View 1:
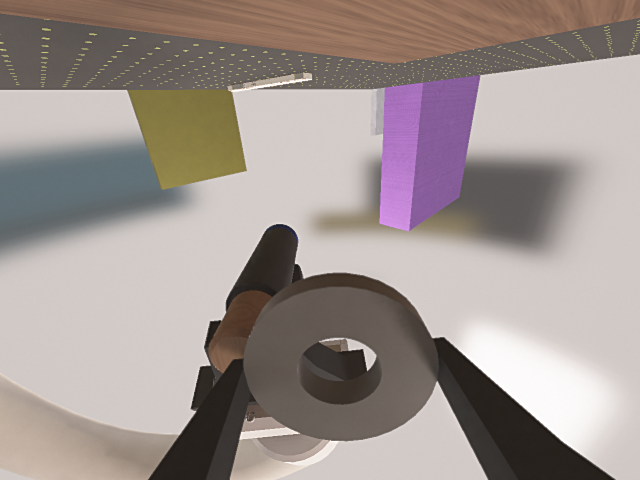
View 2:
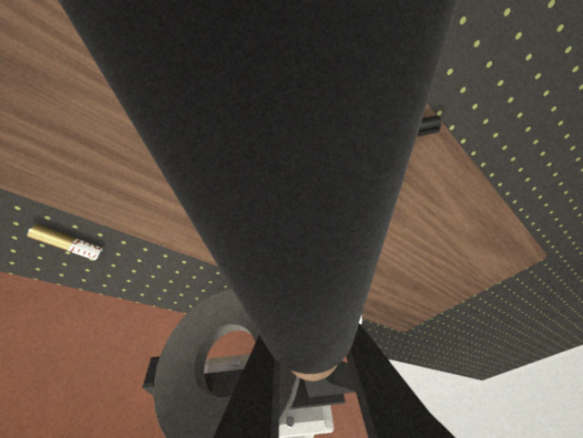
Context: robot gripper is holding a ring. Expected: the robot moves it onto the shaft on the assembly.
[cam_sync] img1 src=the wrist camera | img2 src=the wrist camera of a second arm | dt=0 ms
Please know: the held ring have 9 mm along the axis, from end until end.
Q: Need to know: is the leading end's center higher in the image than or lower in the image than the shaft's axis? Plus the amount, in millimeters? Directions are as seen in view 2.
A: lower, 2.3 mm
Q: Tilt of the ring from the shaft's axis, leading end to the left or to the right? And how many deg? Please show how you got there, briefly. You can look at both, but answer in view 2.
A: Leading end at (225, 357)
10 mm back along its center line: (233, 362)
If it were straight, that would be at (232, 363)
The difference has a component of 1.3 px to the right
At about 2.27 px/mm, that's 1.3 / 2.27 = 0.6 mm
Its rear end leans asin(0.6 / 10) = 3° that way, so its leading end points to the left
Answer: left, 3°
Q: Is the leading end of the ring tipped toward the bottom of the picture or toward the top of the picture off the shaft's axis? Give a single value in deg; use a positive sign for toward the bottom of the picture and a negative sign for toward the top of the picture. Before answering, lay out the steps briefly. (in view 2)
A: Leading end at (225, 357)
10 mm back along its center line: (233, 362)
If it were straight, that would be at (232, 363)
The difference has a component of 0.8 px toward the top of the picture
At about 2.69 px/mm, that's 0.8 / 2.69 = 0.3 mm
Its rear end leans asin(0.3 / 10) = 2° that way, so its leading end points toward the bottom of the picture
Answer: 2
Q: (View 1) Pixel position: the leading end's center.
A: (338, 351)
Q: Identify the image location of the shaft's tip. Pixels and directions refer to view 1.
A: (238, 358)
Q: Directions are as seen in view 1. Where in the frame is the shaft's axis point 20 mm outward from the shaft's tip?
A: (219, 413)
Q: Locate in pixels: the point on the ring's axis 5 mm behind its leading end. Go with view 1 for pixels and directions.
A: (338, 362)
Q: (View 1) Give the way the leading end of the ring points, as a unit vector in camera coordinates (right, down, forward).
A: [0.05, -0.32, 0.95]
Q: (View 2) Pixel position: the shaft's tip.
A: (311, 347)
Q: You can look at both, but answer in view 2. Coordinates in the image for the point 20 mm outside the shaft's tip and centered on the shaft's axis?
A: (312, 359)
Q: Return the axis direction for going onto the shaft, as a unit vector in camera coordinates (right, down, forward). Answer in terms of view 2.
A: [-0.10, -0.68, -0.73]
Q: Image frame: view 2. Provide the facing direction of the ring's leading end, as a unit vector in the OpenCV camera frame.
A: [-0.16, -0.65, -0.74]
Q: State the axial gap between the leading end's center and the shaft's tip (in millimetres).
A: 2.1 mm
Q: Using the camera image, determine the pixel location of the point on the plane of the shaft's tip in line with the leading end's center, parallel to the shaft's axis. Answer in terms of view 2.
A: (223, 356)
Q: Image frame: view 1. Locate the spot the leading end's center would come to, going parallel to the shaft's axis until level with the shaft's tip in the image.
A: (337, 346)
